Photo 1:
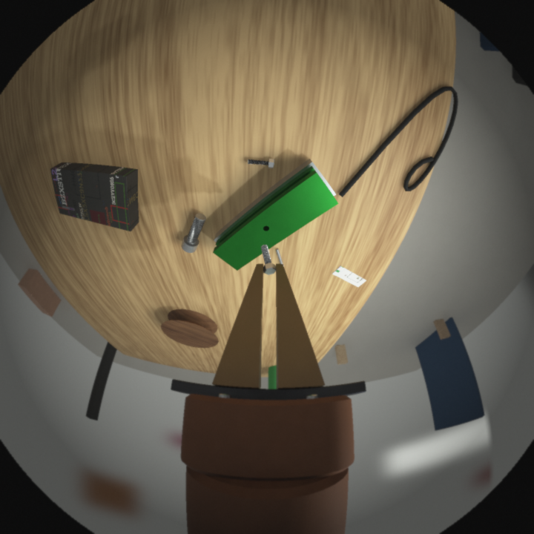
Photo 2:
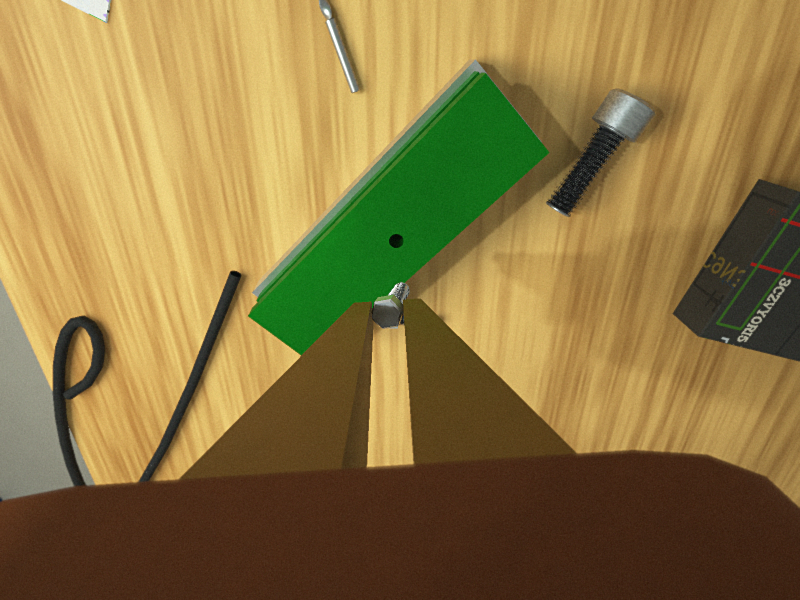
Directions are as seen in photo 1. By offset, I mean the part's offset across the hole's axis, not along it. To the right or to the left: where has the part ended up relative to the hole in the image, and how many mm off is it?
To the left, 1.1 mm
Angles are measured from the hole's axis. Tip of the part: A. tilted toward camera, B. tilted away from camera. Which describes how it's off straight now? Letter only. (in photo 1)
A
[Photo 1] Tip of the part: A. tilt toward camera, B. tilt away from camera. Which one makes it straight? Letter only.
B
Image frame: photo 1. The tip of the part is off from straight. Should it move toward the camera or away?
away
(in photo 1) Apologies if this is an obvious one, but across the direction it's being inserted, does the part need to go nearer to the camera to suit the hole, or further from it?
further
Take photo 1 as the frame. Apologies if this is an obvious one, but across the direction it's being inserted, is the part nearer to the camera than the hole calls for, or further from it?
nearer
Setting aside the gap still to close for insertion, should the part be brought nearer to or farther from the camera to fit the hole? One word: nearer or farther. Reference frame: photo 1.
farther
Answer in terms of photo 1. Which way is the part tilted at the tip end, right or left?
Left
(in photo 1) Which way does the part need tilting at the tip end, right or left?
Right
